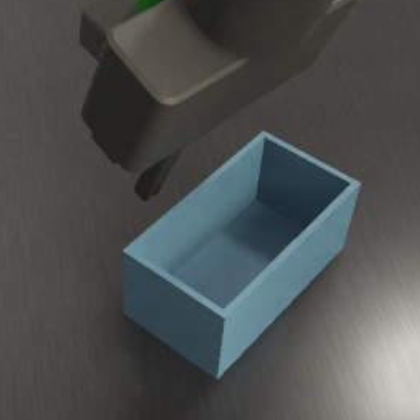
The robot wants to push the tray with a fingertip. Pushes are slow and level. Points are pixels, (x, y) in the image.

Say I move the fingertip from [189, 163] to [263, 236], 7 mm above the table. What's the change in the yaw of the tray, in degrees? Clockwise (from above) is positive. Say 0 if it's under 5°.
36
